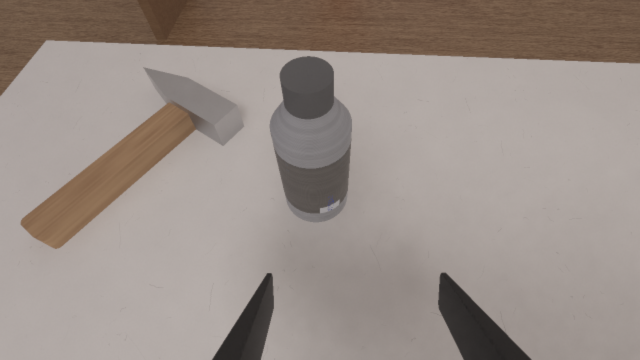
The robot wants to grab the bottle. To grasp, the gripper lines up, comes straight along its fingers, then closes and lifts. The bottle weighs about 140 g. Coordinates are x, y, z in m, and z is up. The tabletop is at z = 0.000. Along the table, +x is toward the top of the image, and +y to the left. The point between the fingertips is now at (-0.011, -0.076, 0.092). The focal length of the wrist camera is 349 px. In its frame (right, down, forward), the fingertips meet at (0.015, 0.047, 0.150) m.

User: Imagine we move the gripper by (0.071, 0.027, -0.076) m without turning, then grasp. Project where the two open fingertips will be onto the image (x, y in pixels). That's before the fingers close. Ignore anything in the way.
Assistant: (259, 219) and (356, 218)

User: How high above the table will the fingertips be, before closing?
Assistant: 0.016 m

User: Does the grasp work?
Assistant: No

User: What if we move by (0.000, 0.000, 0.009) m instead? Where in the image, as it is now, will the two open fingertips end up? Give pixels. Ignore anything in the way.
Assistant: (270, 284) and (444, 283)

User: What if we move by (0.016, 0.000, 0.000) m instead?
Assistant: (275, 254) and (432, 254)

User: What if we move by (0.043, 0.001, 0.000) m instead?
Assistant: (278, 202) and (421, 200)

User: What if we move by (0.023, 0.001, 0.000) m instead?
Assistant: (273, 239) and (426, 238)

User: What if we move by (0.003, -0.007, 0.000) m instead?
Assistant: (289, 282) and (453, 281)

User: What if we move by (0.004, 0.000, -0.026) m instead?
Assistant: (281, 294) and (424, 294)

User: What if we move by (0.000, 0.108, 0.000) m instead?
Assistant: (30, 291) and (188, 291)
